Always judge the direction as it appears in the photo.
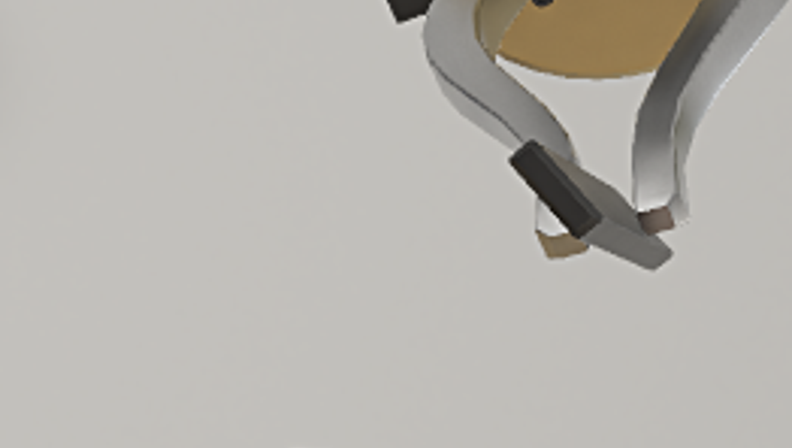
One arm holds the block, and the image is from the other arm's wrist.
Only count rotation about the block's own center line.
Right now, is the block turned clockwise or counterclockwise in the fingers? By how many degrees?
Counterclockwise, 24 degrees
